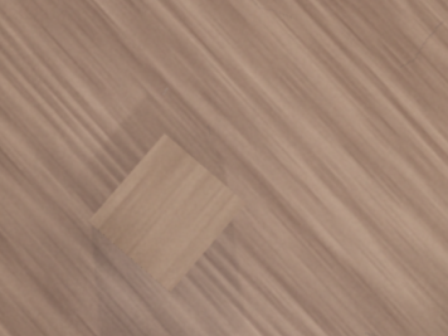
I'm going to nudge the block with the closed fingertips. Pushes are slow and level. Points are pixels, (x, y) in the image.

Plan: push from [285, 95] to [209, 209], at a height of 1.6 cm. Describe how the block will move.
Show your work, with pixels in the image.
In the image, it goes mostly down.
The center of mass is at [164, 214].
The push's line passes right of the center of mass.
Pushing down, right of the center of mass, turns it clockwise.
Answer: It slides, and turns clockwise by about 20° (seen from above).
